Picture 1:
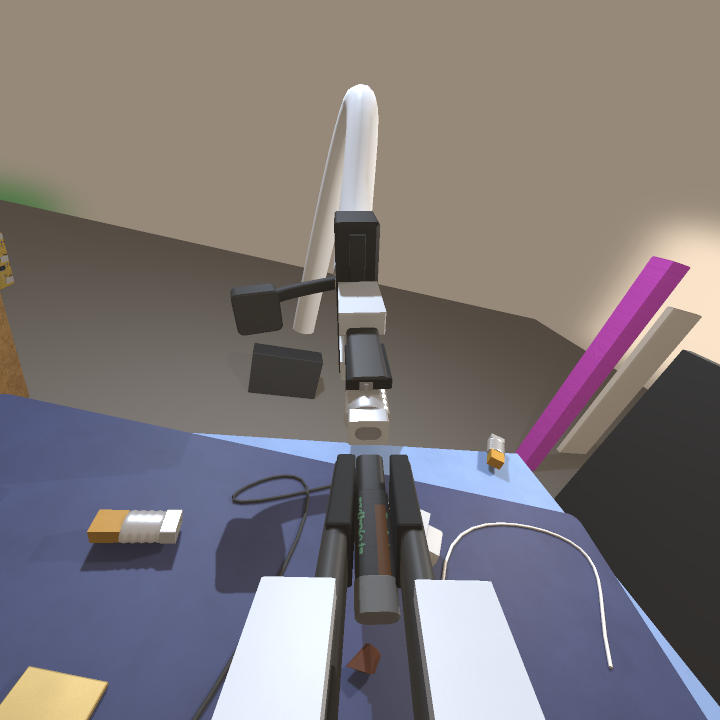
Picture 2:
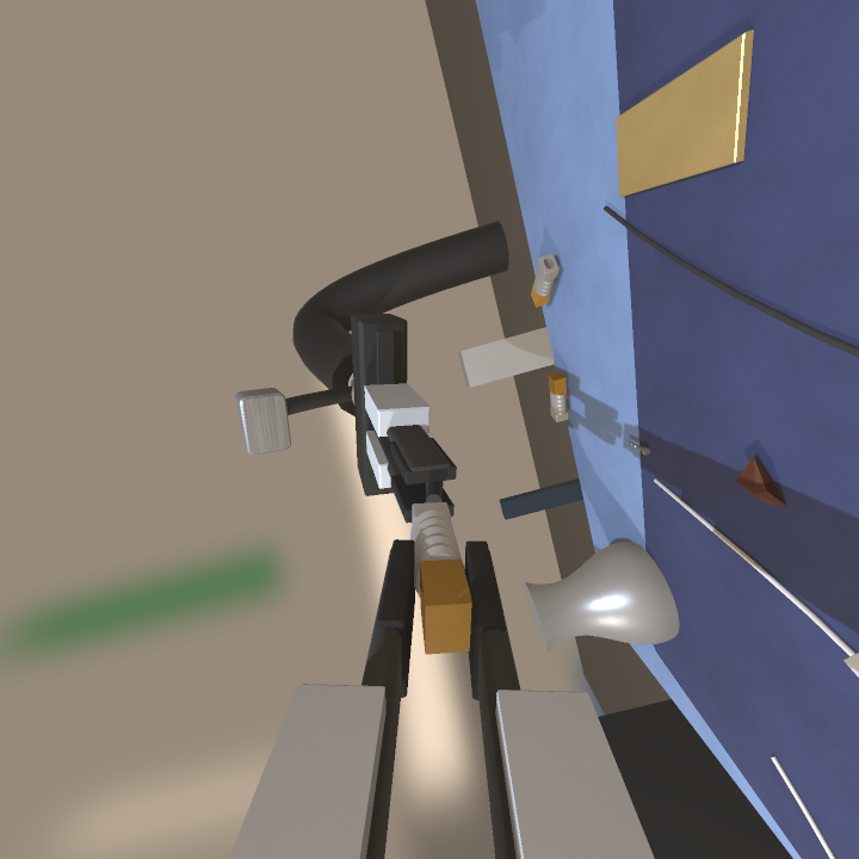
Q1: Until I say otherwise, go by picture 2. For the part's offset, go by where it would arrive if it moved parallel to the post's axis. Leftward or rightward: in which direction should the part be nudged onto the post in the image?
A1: Rightward
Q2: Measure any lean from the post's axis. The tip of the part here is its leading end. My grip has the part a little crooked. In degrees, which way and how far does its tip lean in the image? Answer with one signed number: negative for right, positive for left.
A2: 6.9°
